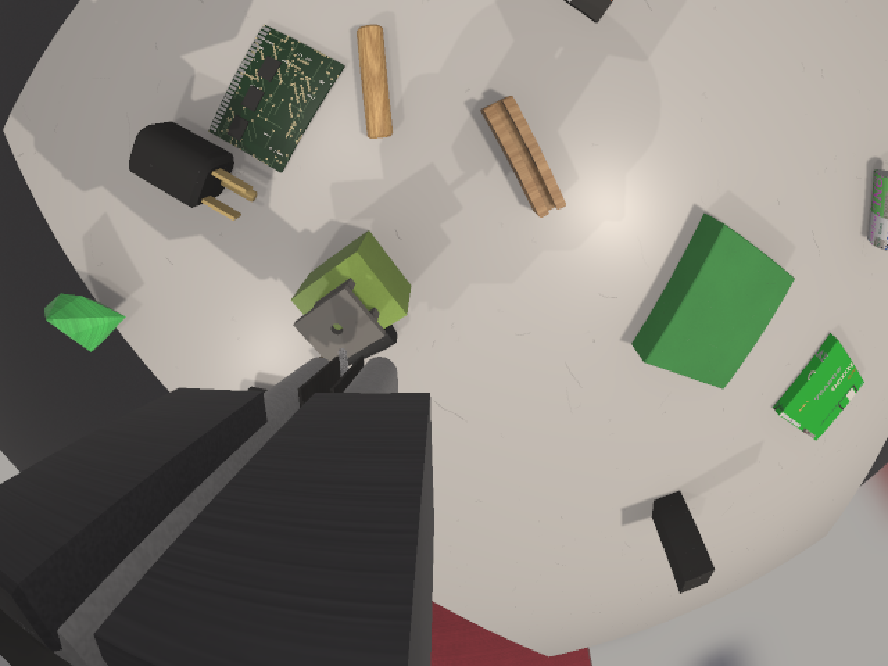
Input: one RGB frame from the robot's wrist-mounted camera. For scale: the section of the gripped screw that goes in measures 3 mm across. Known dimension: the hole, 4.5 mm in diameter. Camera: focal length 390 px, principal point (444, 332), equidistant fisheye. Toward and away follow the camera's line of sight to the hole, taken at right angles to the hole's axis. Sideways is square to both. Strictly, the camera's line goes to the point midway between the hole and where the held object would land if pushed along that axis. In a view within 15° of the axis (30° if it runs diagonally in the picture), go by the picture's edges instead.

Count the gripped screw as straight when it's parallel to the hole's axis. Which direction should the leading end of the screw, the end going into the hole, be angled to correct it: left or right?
right
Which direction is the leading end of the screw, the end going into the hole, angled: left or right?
left
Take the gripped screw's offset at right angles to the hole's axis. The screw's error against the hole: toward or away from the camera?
Away
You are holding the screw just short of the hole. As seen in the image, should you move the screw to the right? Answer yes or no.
No
